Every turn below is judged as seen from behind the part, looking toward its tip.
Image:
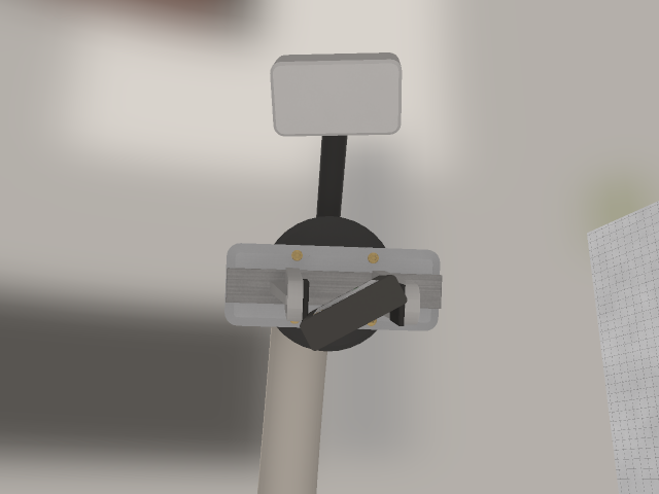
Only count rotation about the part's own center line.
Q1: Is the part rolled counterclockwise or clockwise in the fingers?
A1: Clockwise
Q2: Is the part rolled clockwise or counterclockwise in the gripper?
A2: Clockwise
